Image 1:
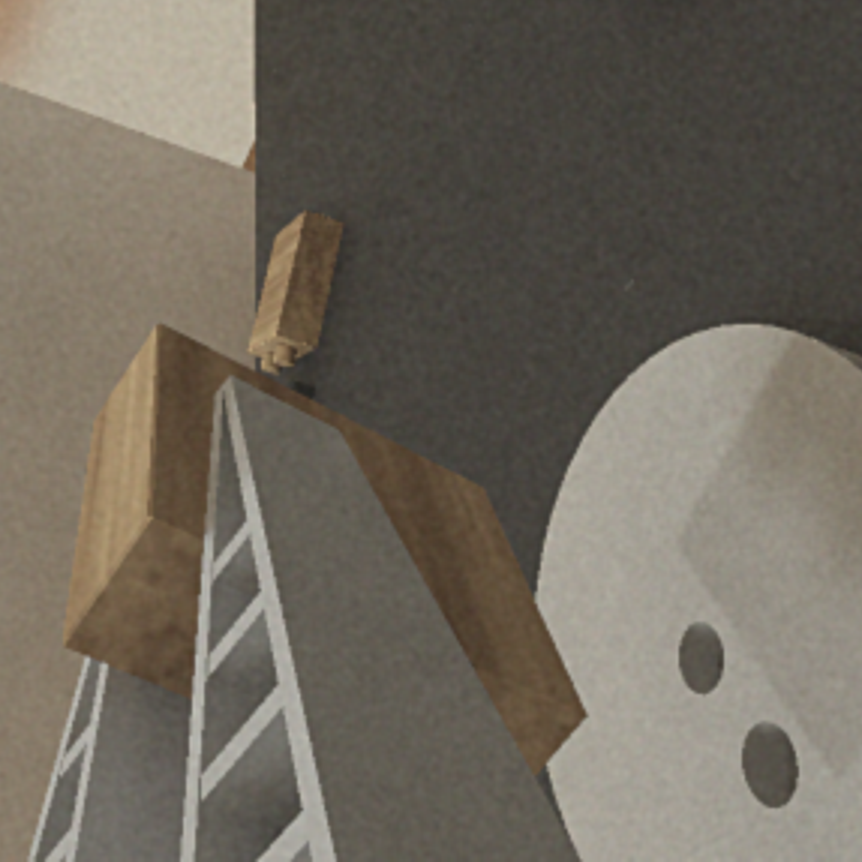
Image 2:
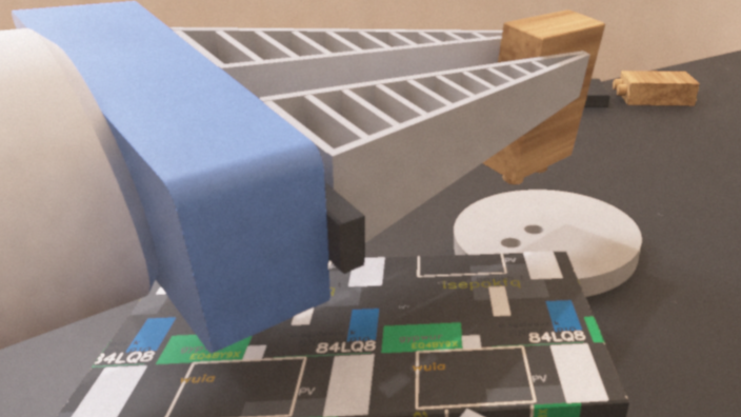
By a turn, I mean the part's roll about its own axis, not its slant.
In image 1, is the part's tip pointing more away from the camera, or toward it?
Away
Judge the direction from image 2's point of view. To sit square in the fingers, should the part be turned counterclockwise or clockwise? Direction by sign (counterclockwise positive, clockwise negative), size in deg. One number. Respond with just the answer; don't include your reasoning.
-4
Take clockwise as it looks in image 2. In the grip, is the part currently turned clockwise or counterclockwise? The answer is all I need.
Counterclockwise
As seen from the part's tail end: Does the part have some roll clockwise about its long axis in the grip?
No
